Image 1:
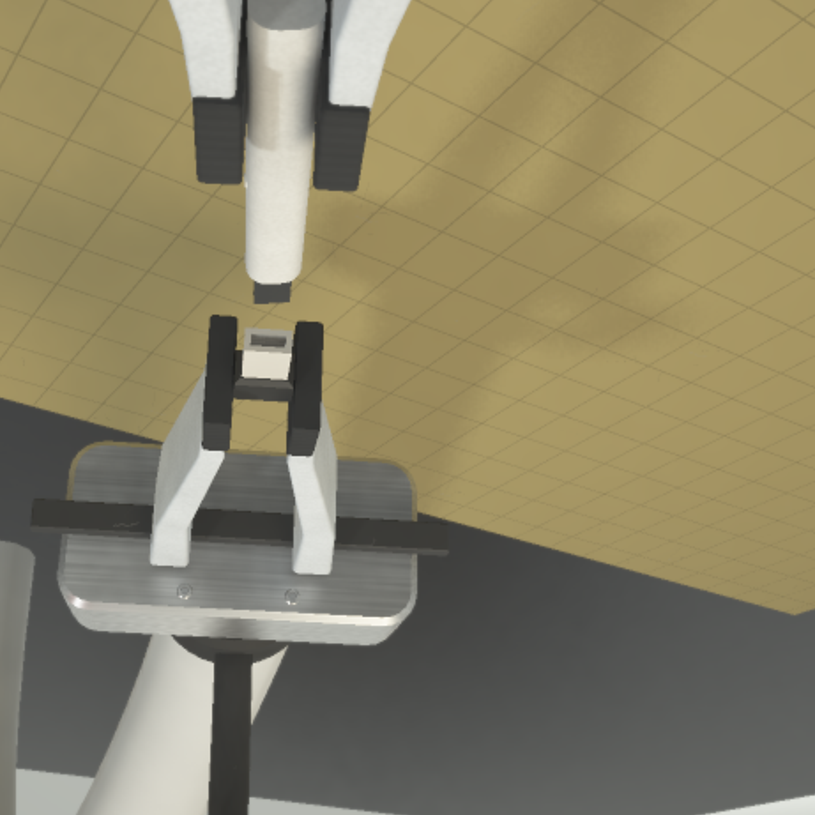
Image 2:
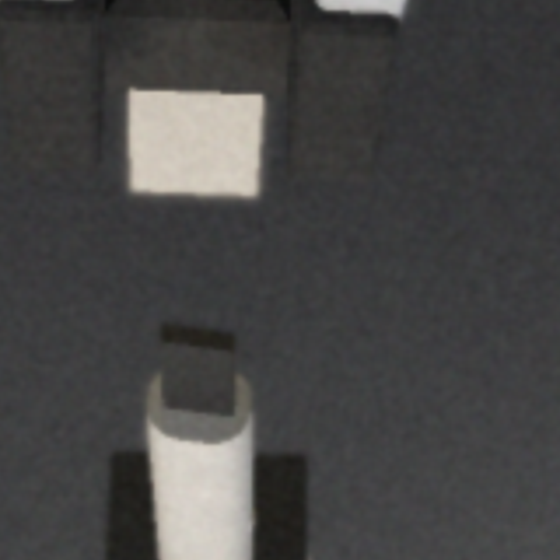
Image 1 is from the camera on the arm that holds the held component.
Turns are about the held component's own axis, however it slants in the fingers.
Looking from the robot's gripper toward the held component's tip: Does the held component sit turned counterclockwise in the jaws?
Yes
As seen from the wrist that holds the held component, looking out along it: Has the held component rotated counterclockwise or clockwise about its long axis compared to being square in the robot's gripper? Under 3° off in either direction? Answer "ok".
Counterclockwise
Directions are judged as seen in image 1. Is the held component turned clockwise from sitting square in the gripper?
No
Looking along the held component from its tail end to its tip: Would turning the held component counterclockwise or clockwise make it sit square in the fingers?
Clockwise
